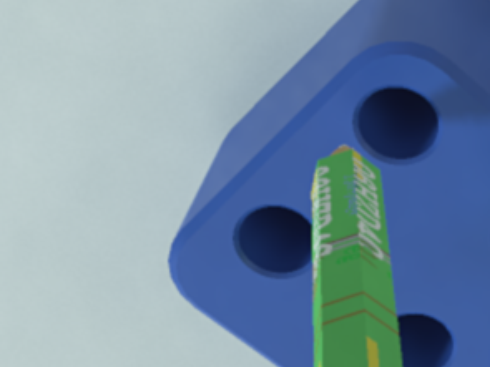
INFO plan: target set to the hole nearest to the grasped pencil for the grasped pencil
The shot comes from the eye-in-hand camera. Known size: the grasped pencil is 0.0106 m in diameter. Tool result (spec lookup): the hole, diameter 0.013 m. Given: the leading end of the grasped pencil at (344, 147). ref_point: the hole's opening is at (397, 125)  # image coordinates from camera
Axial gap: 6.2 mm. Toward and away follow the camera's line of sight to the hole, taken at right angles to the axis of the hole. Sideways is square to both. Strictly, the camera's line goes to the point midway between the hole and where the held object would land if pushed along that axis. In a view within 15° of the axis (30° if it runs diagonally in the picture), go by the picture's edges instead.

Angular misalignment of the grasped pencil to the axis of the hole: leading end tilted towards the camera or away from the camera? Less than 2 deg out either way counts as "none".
away
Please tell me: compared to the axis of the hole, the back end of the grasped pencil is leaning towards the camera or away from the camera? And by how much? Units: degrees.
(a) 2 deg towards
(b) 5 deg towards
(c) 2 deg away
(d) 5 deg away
b
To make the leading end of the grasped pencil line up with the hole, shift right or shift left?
right
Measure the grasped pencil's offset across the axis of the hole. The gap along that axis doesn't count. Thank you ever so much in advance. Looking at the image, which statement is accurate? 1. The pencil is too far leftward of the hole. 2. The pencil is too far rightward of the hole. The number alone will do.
1
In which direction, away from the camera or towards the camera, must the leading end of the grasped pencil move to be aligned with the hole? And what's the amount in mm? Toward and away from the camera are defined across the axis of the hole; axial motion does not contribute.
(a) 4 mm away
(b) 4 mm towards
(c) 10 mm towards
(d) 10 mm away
b
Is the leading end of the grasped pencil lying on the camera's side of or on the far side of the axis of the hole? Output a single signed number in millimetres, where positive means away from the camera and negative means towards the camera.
4
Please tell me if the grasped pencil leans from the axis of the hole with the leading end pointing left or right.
left
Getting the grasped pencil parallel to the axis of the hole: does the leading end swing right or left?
right
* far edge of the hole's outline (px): (387, 159)
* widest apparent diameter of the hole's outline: 82 px
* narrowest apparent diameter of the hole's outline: 71 px
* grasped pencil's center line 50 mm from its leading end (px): (353, 294)
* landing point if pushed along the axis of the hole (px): (349, 131)
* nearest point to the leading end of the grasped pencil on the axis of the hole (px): (393, 141)
